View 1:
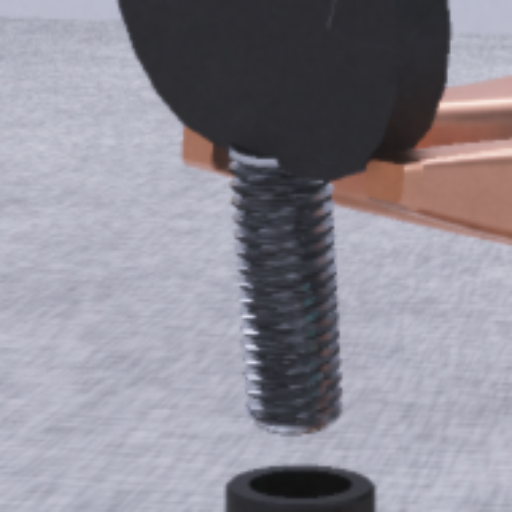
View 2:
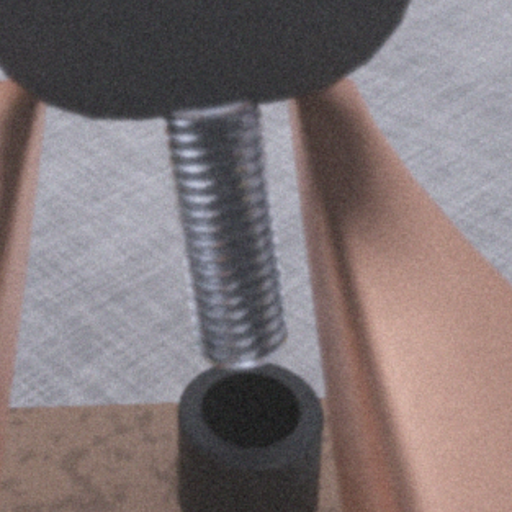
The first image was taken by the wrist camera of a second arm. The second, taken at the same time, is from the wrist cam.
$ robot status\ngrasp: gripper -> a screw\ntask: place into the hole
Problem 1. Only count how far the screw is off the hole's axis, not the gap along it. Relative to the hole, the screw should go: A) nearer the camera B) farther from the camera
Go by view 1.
B

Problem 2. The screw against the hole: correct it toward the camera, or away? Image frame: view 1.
away

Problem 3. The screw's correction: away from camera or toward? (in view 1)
Away from the camera.

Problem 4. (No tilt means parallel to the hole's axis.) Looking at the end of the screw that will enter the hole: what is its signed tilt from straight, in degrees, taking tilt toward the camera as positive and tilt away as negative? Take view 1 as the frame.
-11°

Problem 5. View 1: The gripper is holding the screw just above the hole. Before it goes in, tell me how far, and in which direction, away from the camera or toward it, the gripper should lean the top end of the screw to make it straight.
11 degrees, away from the camera

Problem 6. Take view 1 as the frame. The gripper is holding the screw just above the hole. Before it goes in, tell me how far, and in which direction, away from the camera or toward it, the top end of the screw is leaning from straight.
11 degrees, toward the camera

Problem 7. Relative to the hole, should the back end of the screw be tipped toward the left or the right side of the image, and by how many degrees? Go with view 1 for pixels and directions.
Toward the right side, 3 degrees
